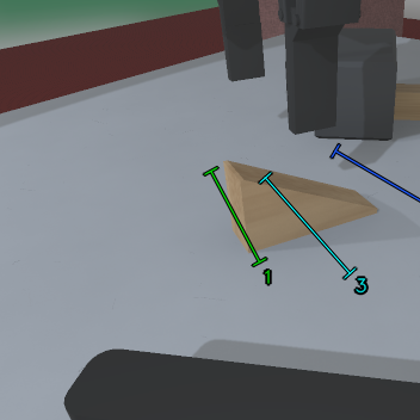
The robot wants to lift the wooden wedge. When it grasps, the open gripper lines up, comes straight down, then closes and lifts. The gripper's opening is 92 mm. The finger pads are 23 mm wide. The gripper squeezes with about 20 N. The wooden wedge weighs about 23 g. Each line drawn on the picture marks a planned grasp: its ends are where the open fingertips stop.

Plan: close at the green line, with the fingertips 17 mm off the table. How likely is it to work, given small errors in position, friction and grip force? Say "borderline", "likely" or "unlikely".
likely
